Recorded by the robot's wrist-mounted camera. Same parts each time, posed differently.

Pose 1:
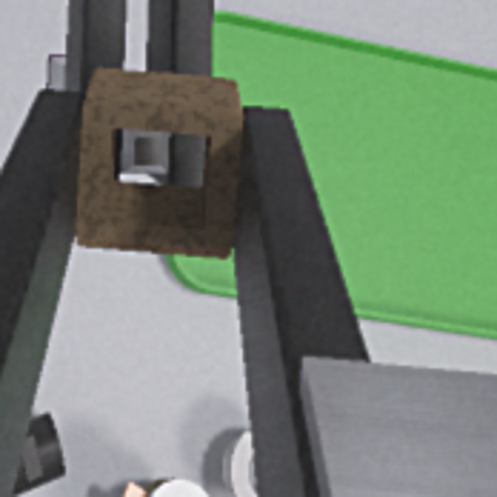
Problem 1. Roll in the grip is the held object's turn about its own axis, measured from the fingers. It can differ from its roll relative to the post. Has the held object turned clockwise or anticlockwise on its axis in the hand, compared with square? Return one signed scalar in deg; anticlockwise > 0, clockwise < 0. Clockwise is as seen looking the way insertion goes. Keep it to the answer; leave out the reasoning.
0
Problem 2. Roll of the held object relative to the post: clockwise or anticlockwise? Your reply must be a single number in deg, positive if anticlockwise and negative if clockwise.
0
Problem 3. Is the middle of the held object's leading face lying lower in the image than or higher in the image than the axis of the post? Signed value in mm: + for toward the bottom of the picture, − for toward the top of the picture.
-4
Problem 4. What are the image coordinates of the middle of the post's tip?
(148, 151)
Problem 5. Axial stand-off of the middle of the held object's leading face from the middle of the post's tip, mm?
11 mm

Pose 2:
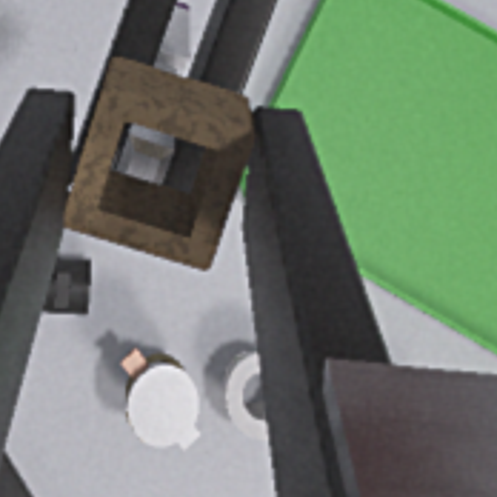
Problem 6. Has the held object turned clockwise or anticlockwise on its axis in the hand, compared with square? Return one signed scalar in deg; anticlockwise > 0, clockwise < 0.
-13
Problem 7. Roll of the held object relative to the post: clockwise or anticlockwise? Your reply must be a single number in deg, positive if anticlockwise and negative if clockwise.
3
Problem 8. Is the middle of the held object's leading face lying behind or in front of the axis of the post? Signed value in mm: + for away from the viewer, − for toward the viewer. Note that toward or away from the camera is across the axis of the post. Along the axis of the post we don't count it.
-10
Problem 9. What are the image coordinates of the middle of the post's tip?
(143, 168)
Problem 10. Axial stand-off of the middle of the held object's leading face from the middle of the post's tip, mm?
9 mm

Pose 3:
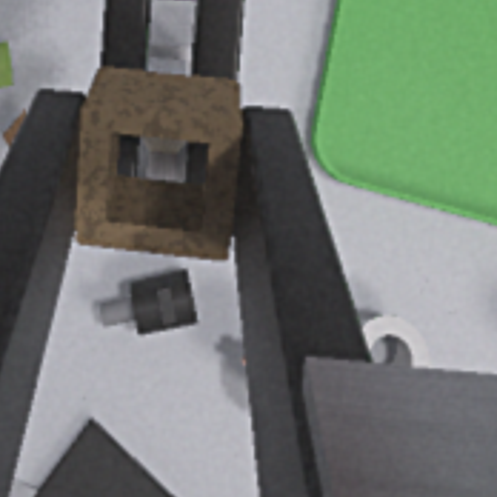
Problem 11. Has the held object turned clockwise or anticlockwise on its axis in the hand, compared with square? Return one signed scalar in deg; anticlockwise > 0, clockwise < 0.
0
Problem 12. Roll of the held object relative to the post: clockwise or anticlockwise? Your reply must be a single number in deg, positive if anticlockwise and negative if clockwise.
0
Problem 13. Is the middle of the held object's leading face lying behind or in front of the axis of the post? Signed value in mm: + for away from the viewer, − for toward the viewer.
-9
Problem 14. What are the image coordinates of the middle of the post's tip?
(162, 165)
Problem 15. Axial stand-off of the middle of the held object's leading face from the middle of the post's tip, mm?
8 mm

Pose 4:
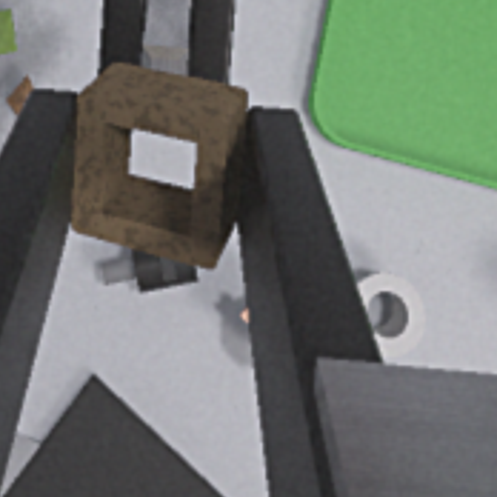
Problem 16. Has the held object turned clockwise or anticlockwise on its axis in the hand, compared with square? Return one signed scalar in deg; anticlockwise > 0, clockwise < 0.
0
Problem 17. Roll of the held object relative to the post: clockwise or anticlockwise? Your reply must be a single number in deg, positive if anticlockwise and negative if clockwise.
0
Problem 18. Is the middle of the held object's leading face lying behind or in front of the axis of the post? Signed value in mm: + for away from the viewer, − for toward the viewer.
7
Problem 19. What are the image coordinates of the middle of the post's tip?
(163, 72)
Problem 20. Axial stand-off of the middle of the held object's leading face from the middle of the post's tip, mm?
18 mm

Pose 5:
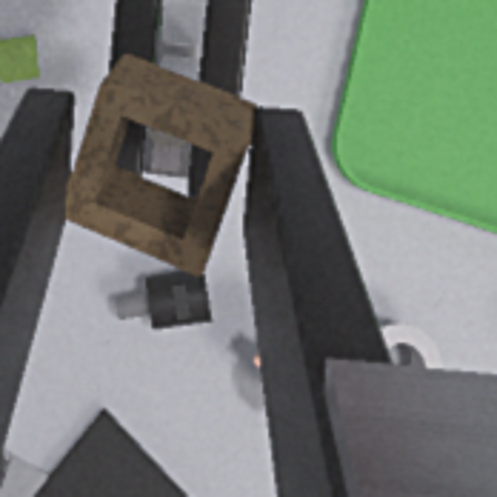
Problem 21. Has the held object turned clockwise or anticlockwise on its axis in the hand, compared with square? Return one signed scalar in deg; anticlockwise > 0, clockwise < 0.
-14
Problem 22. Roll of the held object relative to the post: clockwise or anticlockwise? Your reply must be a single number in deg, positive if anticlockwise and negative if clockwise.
-12
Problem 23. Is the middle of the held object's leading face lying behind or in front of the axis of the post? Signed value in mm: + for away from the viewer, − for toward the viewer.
-9
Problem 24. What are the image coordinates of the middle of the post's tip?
(166, 158)
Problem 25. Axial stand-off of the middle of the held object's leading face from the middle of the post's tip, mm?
13 mm

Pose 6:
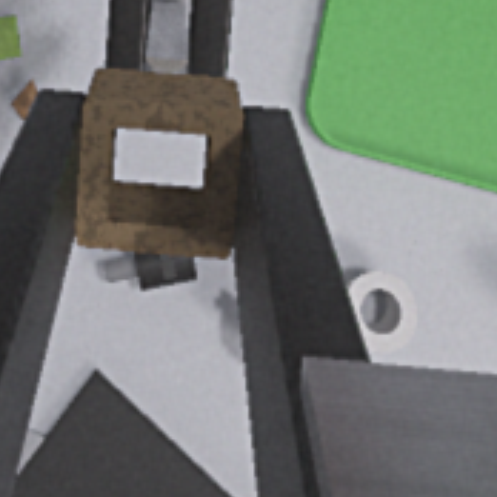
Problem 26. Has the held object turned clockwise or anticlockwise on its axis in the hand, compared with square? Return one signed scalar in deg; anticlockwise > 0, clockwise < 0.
0
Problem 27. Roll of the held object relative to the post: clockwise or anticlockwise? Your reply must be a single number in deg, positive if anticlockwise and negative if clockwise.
0
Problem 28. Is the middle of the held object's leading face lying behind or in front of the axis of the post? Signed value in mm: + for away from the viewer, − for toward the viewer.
0
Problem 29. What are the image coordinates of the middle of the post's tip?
(164, 82)
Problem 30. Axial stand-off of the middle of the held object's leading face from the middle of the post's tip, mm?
30 mm

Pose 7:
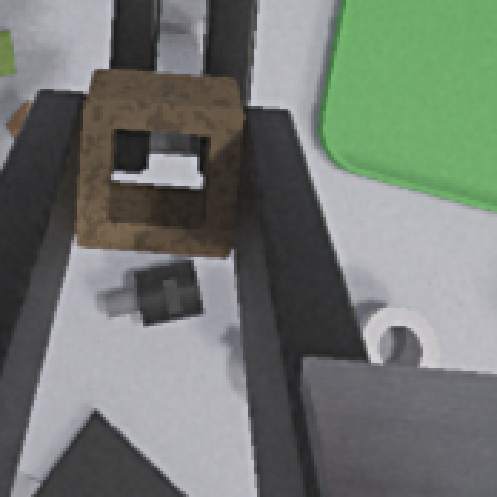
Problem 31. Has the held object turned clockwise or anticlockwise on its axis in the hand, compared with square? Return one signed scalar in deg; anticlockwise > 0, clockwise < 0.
0
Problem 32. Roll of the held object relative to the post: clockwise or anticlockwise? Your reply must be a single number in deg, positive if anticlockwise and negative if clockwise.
0
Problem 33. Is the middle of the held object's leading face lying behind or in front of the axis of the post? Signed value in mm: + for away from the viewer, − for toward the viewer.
-1
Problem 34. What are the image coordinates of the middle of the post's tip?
(175, 136)
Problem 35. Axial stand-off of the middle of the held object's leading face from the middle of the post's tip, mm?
4 mm
